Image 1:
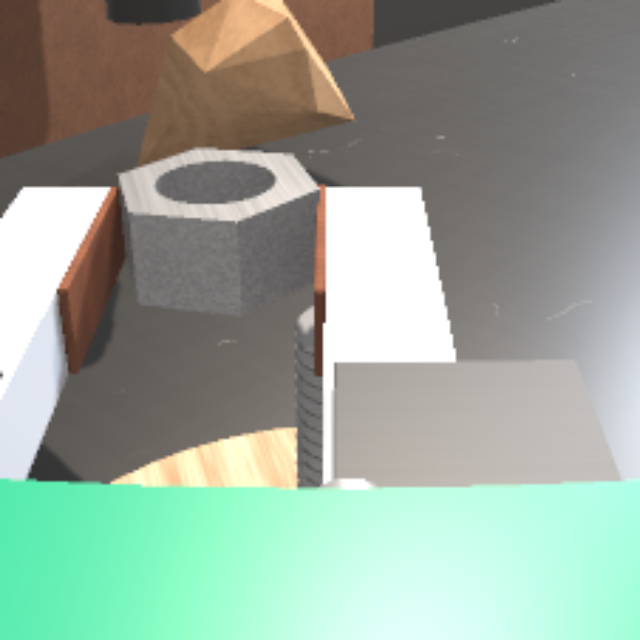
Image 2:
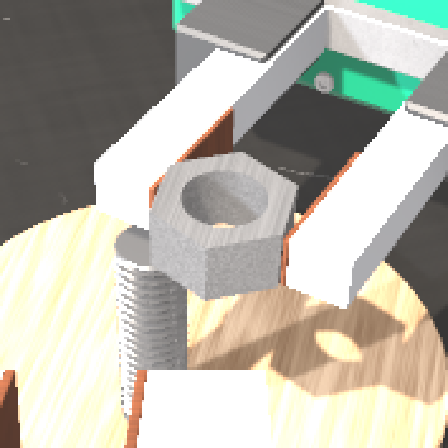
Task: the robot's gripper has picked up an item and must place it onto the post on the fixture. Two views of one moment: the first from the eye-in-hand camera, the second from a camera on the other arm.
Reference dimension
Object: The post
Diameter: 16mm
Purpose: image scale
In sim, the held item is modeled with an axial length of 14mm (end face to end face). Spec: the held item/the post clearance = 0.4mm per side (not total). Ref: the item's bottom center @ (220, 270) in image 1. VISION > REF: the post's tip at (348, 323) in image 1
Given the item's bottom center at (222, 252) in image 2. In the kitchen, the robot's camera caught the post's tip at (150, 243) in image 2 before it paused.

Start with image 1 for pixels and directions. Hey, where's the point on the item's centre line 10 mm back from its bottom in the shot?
(216, 205)
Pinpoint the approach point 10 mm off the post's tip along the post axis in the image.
(348, 261)
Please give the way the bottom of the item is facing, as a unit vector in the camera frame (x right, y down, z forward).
[0.01, 0.91, 0.41]
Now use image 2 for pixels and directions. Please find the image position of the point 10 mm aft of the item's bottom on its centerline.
(224, 212)
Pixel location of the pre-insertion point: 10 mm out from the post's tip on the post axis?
(150, 205)
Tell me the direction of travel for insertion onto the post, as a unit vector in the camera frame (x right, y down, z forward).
[-0.02, 0.65, 0.76]
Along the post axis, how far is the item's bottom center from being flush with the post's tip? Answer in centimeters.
0.75 cm
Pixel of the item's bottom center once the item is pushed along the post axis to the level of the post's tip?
(221, 280)
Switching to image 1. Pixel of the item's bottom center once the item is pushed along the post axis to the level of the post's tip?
(223, 316)
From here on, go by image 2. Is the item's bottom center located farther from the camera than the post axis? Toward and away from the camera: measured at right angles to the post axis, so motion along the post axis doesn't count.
no
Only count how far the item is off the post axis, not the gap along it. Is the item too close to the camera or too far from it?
Too close
